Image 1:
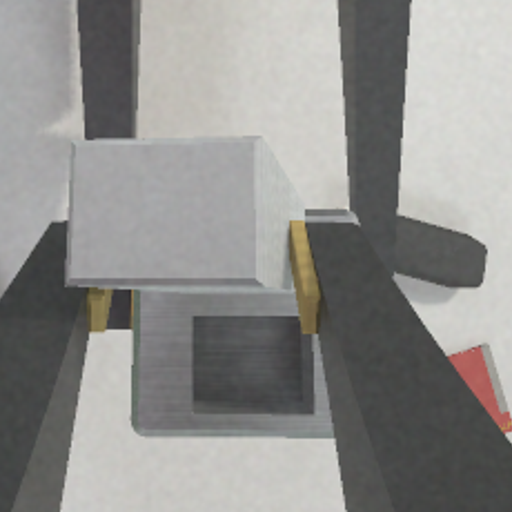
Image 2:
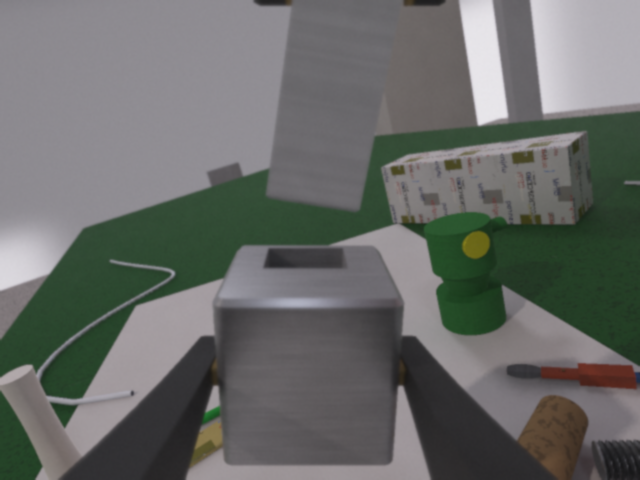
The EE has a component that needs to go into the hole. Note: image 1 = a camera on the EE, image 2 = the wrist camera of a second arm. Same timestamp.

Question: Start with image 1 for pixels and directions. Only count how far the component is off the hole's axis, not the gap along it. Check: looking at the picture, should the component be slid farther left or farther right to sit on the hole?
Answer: Farther right

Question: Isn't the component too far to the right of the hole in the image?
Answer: No

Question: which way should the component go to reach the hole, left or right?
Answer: right

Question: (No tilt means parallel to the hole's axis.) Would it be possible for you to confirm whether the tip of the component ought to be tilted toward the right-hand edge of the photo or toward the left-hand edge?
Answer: It ought to be tilted toward the left-hand edge.

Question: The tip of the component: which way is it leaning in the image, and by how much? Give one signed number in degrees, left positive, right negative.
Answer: -9°

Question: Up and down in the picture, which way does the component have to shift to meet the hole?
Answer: Down

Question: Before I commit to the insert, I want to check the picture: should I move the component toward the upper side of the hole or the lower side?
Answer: Move it toward the lower side in the picture.

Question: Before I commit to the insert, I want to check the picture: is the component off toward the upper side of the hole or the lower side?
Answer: It's off toward the upper side in the picture.
